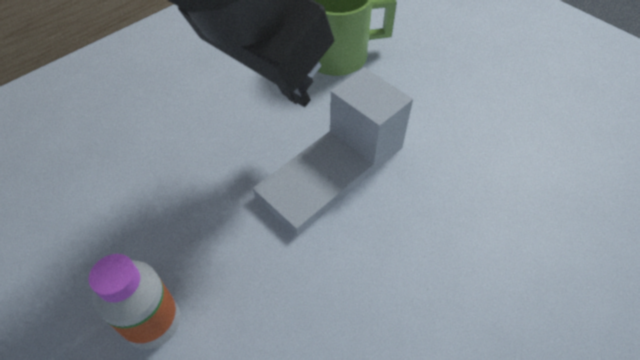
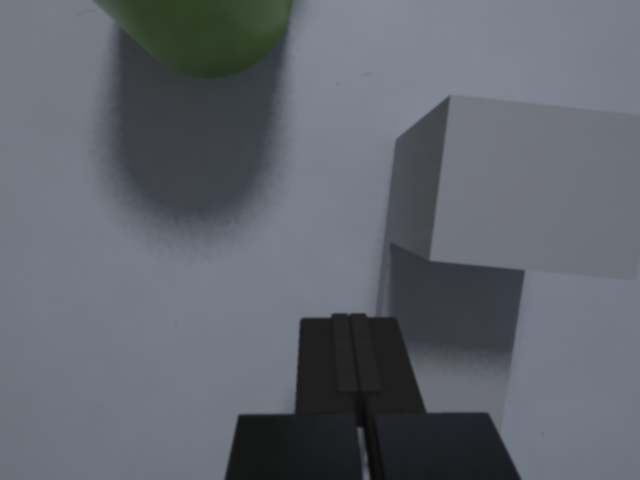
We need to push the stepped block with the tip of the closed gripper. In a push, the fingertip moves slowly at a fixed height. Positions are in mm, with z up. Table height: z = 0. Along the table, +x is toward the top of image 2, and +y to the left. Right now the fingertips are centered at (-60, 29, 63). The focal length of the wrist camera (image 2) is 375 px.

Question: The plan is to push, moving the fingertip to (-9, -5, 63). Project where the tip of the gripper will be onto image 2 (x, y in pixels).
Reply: (468, 155)

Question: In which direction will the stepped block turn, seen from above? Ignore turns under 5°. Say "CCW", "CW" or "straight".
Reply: CW
